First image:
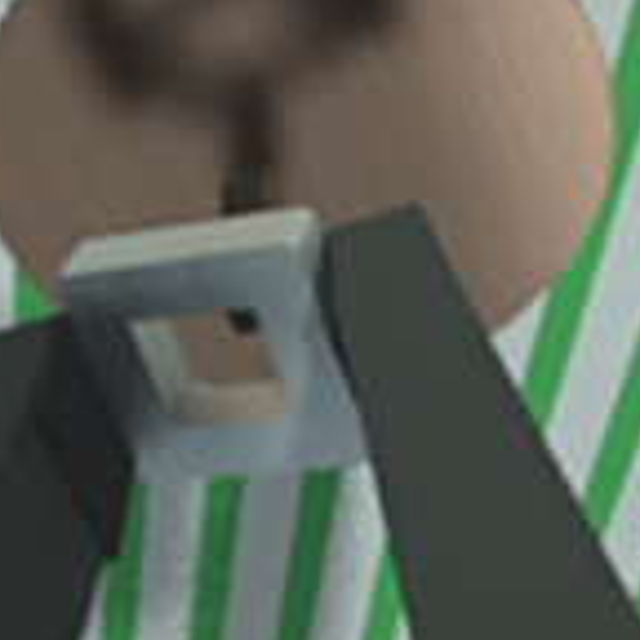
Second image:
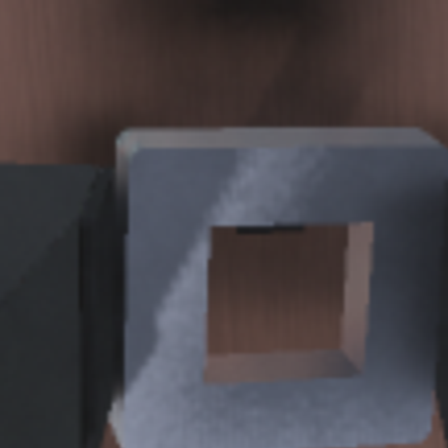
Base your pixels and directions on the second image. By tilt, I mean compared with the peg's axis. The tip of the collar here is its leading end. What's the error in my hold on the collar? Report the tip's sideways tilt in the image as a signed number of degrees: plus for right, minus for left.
-12.9°
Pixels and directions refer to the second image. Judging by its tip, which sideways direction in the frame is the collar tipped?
Left
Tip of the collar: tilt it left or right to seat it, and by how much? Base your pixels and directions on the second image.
Right by 12.9°
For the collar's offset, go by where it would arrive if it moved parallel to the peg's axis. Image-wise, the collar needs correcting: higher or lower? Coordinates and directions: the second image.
Higher
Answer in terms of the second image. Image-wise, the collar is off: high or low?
Low
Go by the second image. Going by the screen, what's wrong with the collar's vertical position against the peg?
It's low
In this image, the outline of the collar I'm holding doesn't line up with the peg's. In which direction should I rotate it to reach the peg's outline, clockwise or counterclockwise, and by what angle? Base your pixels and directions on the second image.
Counterclockwise, 4.7°.
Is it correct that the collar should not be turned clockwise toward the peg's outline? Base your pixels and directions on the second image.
Yes
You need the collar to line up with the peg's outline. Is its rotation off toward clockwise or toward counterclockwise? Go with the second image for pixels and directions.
It's off toward clockwise.
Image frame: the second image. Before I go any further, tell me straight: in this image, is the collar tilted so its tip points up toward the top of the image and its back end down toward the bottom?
Yes
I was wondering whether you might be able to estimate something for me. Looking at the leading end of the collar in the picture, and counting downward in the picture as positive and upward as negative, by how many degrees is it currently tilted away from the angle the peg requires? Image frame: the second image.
-9.6°
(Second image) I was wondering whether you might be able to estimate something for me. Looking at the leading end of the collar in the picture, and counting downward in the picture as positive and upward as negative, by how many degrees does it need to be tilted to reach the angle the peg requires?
+9.6°
